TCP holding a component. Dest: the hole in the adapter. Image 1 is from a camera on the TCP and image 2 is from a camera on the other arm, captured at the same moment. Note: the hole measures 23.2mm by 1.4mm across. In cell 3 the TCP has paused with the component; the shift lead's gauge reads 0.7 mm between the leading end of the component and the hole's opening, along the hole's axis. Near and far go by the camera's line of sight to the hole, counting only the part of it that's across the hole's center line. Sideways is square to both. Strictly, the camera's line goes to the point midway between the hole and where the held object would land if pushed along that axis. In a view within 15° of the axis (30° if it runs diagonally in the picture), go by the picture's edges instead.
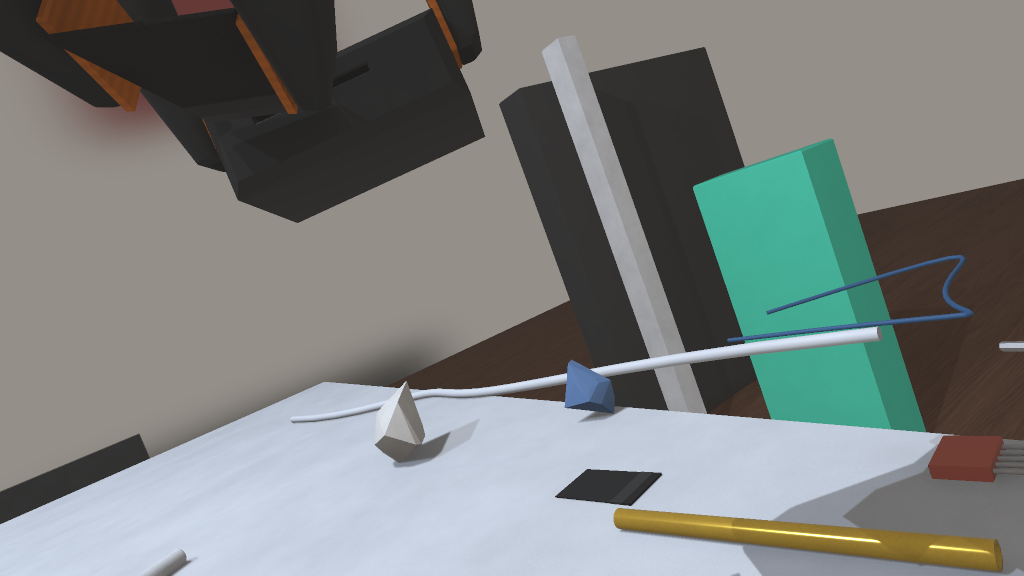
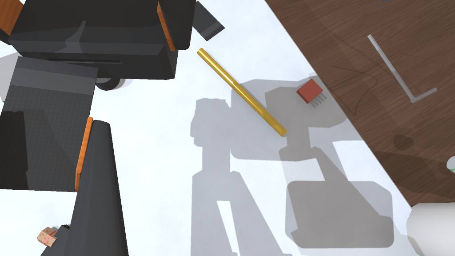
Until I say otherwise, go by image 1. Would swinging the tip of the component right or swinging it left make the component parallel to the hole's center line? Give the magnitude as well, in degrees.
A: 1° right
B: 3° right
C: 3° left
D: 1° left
B

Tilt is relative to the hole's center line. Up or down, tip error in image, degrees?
Up 4°

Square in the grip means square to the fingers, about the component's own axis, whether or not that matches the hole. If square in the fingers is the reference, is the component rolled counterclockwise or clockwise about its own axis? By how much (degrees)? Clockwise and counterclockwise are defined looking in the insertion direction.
Counterclockwise, 9°

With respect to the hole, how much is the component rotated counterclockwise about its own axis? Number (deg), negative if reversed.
-16

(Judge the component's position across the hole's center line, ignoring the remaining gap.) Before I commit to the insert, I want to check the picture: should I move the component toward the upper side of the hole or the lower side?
Move it toward the upper side in the picture.
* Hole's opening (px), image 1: (310, 93)
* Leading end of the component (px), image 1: (271, 111)
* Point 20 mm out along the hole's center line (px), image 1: (261, 45)
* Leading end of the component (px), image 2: (59, 63)
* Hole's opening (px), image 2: (84, 61)
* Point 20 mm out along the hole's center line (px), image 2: (67, 117)
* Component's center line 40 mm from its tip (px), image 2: (28, 189)
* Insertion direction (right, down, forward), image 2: [0.03, -0.91, 0.41]
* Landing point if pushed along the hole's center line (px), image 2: (60, 61)
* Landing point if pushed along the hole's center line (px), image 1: (273, 112)

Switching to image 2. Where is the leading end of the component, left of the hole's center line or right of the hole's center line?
Left
